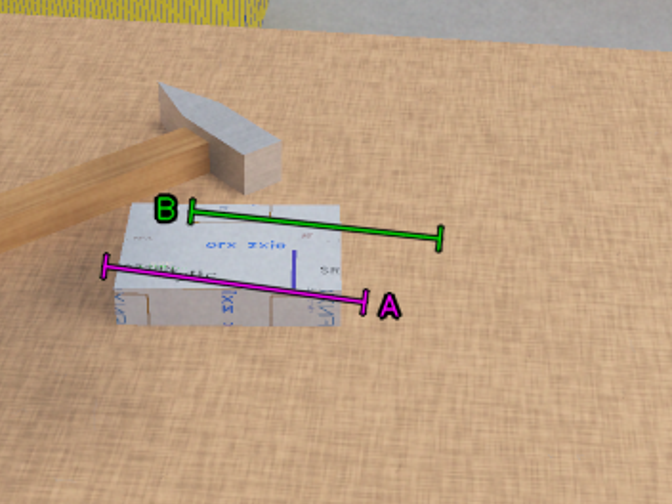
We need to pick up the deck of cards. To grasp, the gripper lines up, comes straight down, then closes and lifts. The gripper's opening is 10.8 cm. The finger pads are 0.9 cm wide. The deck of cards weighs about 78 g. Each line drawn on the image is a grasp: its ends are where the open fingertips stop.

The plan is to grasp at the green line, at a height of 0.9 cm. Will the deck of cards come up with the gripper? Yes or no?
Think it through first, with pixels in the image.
Open fingertips: (191, 211) and (439, 238)
Way in: clear.
The fingers overlap it by 0.9 cm from their tips.
They meet a corner or a slope.
That's too steep for friction to hold.
Answer: No
